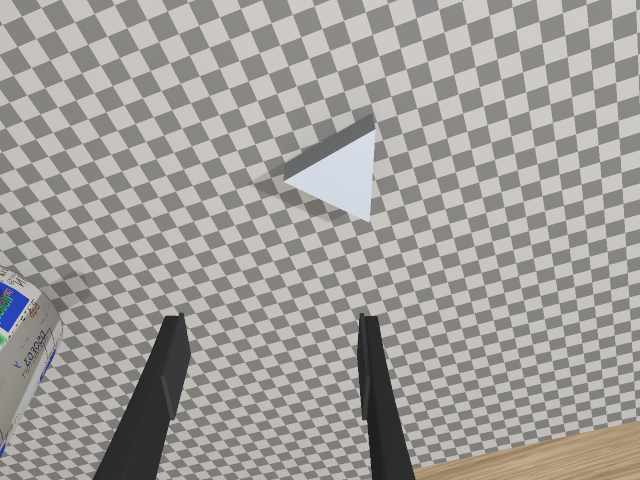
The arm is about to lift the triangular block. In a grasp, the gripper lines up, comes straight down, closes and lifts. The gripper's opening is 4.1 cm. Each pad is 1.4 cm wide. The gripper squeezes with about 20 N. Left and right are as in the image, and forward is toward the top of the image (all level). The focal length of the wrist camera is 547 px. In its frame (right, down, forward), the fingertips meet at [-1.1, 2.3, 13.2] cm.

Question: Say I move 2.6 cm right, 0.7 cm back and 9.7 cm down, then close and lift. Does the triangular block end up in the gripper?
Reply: No

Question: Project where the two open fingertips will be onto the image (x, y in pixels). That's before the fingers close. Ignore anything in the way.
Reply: [303, 172] and [407, 172]
